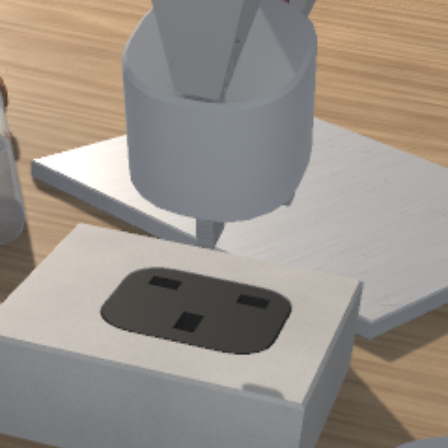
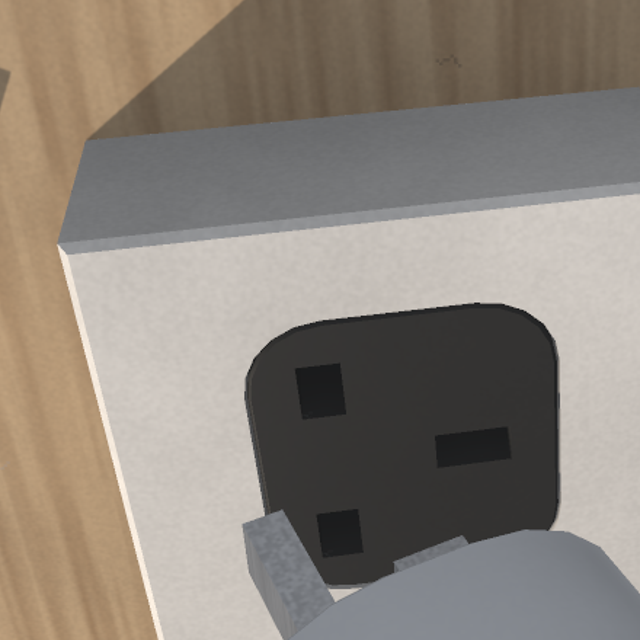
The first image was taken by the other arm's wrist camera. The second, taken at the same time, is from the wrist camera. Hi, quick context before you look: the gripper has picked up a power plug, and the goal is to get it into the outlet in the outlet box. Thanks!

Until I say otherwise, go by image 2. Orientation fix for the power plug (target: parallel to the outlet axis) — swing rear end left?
yes
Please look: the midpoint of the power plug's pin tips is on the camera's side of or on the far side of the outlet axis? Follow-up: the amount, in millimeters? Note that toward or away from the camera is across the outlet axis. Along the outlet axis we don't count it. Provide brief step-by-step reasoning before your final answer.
Image 2: leading end at (361, 584), outlet at (411, 455)
Image 1: leading end at (221, 216), outlet at (197, 308)
Let g be the gap along the axis, d the offset away from image 2's camera, and s the offset to the right in image 2
s ≈ -7.0 mm
In image 2 it looks 12.2 mm out along the axis: 0.65 g + 0.76 d + 0.03 s = 12.2
In image 1 it looks 3.2 mm across the axis (right is positive): -0.97 d - 0.23 s = 3.2
Solving: g = 21.0 mm, d = -1.6 mm
Final answer: 1.6 mm to the camera's side
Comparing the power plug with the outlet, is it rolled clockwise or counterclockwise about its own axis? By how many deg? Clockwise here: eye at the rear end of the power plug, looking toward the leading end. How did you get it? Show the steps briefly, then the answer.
Across its leading end, its midline runs from (255, 626) to (460, 546)
Matched to the outlet, that would run from (255, 628) to (460, 543)
So it's rolled about 2° clockwise
Final answer: 2° clockwise
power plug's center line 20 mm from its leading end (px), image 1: (220, 148)
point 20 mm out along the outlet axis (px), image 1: (205, 230)
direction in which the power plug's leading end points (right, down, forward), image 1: [0.03, 0.65, 0.75]
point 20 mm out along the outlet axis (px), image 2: (429, 579)
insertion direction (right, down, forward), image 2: [-0.15, -0.52, 0.84]
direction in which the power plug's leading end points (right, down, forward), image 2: [-0.48, -0.46, 0.75]
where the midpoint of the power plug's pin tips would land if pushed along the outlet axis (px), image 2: (350, 452)
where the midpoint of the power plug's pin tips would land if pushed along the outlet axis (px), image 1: (212, 297)
